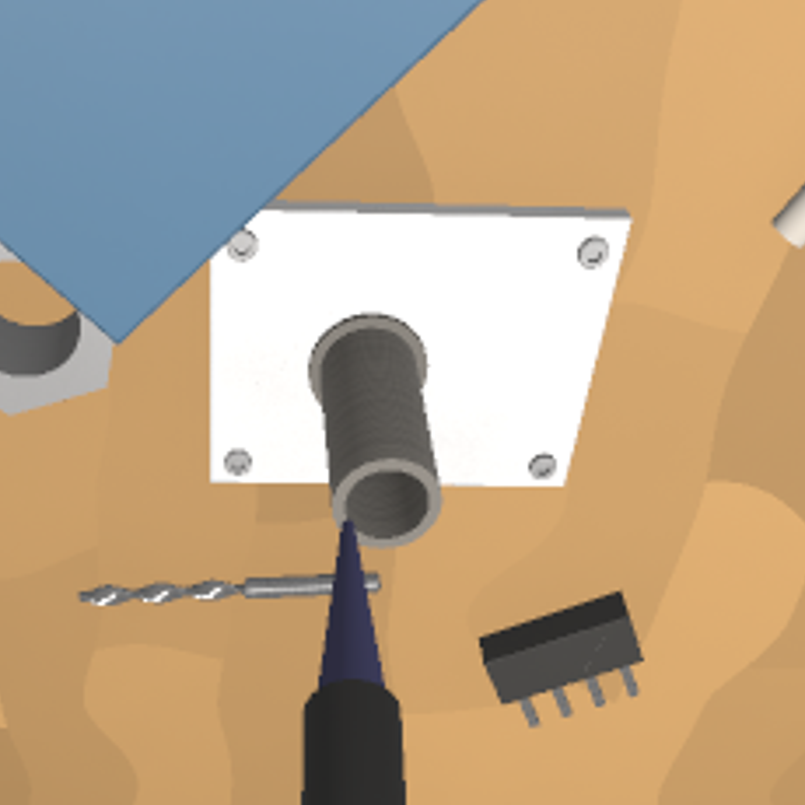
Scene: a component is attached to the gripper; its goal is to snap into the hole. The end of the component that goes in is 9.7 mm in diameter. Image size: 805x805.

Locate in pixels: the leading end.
[347, 524]
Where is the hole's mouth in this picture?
[386, 505]
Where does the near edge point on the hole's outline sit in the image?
[383, 470]
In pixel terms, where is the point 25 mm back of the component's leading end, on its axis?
[350, 637]
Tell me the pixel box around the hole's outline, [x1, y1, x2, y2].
[344, 470, 429, 538]
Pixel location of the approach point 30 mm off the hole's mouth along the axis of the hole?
[405, 632]
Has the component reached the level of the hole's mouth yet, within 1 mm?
No
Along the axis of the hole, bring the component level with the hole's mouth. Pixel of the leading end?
[343, 481]
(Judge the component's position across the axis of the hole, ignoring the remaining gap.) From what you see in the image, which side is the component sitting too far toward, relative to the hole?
The left
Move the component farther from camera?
Yes
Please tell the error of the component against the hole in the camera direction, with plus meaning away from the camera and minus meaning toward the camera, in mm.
-5.7 mm
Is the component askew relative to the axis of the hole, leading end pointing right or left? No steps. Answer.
Right
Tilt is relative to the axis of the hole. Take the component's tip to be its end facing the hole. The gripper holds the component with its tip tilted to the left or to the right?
The tip is tilted to the right.
